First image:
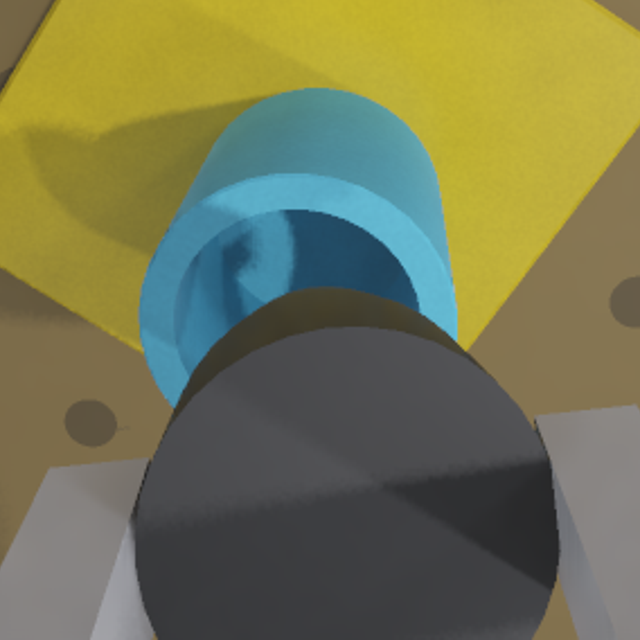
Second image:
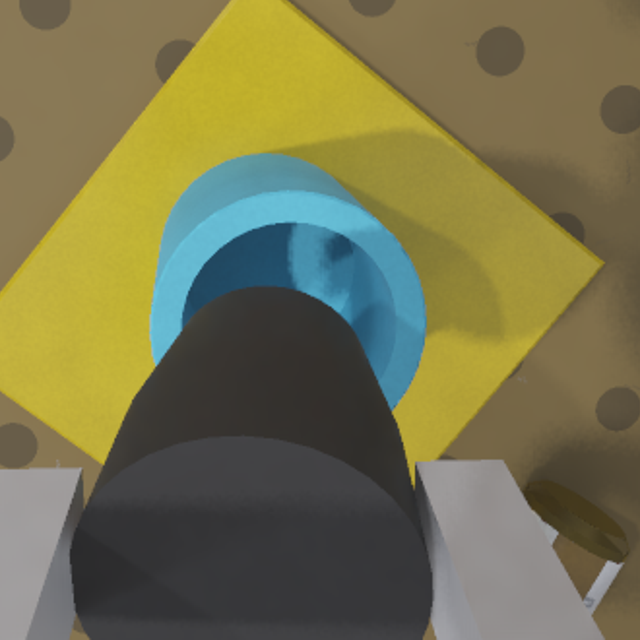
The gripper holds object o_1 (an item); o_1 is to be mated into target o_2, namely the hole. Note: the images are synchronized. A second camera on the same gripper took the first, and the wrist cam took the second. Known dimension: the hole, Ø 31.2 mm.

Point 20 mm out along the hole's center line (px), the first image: [281, 410]
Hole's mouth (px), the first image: [296, 327]
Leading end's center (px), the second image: [268, 373]
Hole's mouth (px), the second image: [289, 328]
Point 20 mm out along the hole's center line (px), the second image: [306, 378]
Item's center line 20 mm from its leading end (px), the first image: [336, 464]
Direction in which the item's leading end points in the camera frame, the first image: [-0.07, -0.03, 1.00]
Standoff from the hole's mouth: 18.0 mm
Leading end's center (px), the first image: [324, 397]
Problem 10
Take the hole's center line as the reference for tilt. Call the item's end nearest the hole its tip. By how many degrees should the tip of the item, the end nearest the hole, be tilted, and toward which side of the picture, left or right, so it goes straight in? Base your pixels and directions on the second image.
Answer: 11° to the left
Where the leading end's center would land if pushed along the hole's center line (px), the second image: [258, 329]
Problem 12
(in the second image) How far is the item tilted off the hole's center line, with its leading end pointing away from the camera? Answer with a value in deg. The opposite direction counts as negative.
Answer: -9
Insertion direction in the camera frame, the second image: [-0.05, -0.14, 0.99]
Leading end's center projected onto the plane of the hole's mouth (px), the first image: [332, 324]
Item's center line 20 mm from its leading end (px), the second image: [258, 477]
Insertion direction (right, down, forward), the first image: [0.05, -0.24, 0.97]
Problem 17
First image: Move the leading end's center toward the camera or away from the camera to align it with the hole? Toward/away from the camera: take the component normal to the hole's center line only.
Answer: Away
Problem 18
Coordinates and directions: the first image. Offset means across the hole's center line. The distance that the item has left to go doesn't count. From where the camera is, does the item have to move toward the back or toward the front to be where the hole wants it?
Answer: back
